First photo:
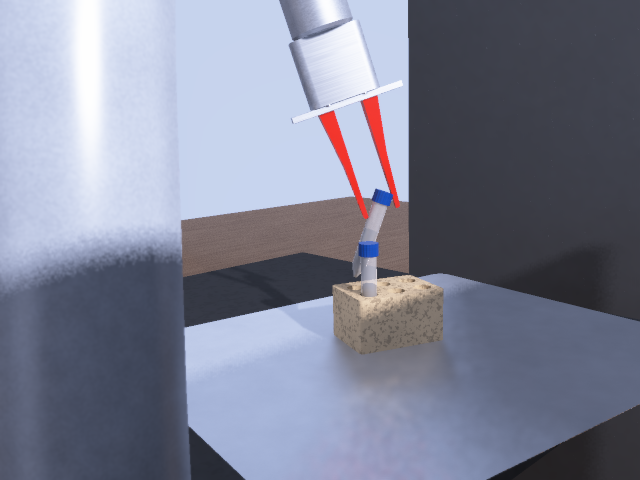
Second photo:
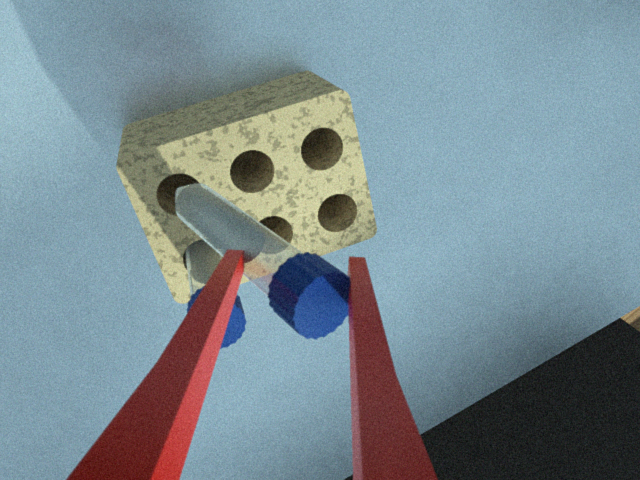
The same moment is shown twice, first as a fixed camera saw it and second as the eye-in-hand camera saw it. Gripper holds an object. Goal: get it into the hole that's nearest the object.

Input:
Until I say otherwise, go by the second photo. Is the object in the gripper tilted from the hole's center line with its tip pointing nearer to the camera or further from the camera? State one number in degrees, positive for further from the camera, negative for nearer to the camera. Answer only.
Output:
-2
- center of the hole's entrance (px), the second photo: [180, 195]

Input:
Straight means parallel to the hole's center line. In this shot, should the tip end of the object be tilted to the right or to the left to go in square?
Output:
It should be tilted to the right.

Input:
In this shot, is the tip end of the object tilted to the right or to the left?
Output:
It's tilted to the left.

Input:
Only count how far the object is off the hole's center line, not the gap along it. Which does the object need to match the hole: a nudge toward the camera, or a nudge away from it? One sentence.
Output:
It needs a nudge away from the camera.

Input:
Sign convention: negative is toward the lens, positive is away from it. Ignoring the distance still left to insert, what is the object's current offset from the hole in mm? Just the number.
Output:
-4.5
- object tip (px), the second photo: [180, 191]
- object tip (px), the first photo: [354, 277]
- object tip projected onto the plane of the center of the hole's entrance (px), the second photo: [179, 183]
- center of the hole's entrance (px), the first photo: [355, 287]
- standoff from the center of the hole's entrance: 9.1 mm
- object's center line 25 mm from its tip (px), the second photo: [212, 216]
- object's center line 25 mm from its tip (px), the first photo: [363, 252]
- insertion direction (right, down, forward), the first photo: [0.03, 0.98, 0.18]
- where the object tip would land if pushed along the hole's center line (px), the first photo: [355, 286]
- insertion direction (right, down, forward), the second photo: [-0.27, -0.41, 0.87]
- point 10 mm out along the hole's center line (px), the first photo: [355, 277]
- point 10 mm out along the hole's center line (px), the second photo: [181, 205]

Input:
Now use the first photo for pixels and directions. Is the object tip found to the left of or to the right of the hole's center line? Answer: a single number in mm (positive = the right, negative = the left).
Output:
-0.7
